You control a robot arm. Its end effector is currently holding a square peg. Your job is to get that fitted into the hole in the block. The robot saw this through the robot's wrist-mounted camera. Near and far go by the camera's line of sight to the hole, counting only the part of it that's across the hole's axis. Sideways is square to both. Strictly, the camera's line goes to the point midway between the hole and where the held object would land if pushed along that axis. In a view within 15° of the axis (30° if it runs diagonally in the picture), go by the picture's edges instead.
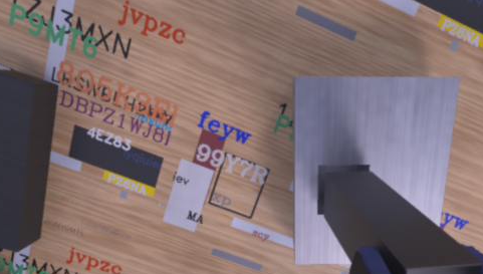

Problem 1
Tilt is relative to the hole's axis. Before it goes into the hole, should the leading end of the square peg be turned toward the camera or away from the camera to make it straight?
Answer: away
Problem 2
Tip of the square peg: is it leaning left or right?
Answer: Left.
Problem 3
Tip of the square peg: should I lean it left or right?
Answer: Right.
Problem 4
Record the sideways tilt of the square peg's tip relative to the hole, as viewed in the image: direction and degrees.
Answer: Left, 4°
